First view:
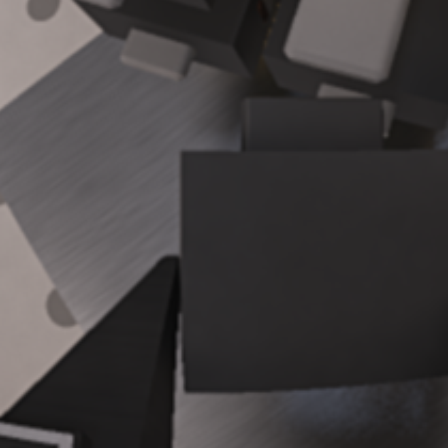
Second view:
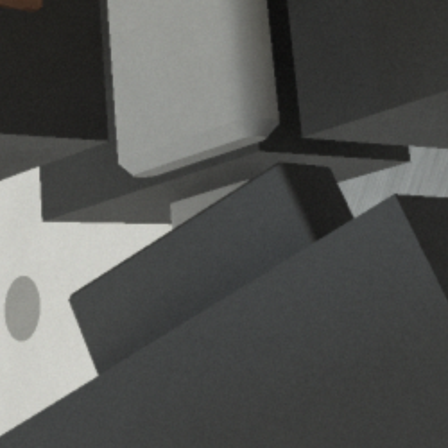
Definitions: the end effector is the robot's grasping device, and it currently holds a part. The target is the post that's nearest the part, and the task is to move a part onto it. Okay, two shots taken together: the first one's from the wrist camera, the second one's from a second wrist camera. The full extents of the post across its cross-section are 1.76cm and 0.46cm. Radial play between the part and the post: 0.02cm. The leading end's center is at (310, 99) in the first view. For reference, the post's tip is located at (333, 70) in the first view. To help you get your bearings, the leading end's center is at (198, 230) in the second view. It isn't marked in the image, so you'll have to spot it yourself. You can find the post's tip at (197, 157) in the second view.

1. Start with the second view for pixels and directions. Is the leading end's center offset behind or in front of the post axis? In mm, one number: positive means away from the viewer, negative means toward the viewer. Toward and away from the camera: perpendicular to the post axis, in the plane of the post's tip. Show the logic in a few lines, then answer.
The second view: leading end at (198, 230), post at (197, 157)
The first view: leading end at (310, 99), post at (333, 70)
Let g be the gap along the axis, d the offset away from the second view's camera, and s the offset to the right in the second view
s ≈ -0.4 mm
In the second view it looks 5.8 mm out along the axis: 0.98 g + 0.19 d = 5.8
In the first view it looks -2.0 mm across the axis (right is positive): -0.65 d + 0.76 s = -2.0
Solving: g = 5.4 mm, d = 2.6 mm
So: 2.6
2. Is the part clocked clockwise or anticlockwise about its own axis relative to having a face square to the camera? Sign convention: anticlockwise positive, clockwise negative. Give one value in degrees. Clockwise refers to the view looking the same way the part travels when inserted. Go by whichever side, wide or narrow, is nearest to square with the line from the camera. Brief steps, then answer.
Across its leading end, its midline runs from (96, 295) to (306, 162)
Square to the camera, that would run from (70, 290) to (322, 172)
So it's rolled about 28° anticlockwise
So: 28
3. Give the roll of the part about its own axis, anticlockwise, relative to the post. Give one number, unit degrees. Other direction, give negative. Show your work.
Across its leading end, its midline runs from (96, 295) to (306, 162)
Matched to the post, that would run from (124, 291) to (280, 163)
So it's rolled about 18° clockwise
So: -18
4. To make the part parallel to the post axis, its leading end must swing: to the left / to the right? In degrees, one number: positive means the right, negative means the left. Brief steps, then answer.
Leading end at (198, 230)
10 mm back along its center line: (248, 345)
If it were straight, that would be at (209, 358)
The difference has a component of 40.3 px to the right
At about 12.85 px/mm, that's 40.3 / 12.85 = 3.1 mm
Its tail end leans asin(3.1 / 10) = 18° that way, so its leading end points to the left
So: 18
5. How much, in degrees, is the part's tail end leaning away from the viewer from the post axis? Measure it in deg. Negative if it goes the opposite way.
-7
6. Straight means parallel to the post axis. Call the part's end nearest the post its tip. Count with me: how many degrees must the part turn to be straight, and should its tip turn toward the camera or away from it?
7 degrees, toward the camera.
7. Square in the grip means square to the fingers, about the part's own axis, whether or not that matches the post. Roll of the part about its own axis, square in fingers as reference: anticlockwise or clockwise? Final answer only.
clockwise
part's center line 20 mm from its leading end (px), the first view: (312, 222)
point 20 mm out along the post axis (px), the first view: (295, 187)
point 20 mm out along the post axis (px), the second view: (220, 418)
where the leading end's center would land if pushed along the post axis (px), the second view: (193, 164)
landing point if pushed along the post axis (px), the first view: (320, 69)
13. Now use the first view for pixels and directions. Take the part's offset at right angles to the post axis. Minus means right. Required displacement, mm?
-2.0 mm
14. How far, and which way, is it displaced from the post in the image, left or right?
2.0 mm left
